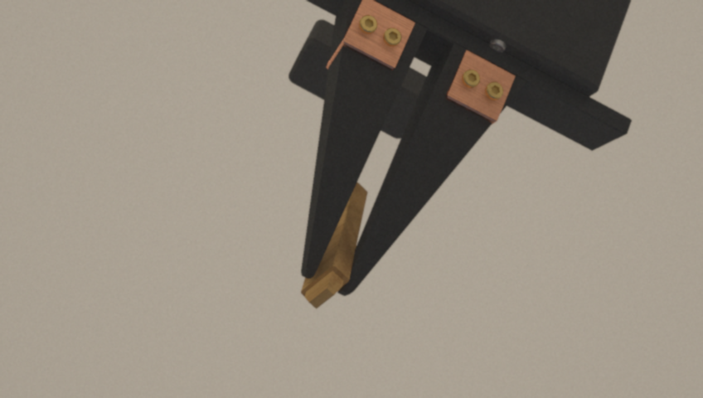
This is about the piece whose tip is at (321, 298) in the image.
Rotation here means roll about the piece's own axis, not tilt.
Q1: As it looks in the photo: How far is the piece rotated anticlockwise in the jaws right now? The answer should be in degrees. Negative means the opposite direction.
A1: -18.6

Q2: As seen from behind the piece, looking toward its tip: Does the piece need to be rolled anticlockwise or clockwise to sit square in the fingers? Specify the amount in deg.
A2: clockwise, 18.6 degrees
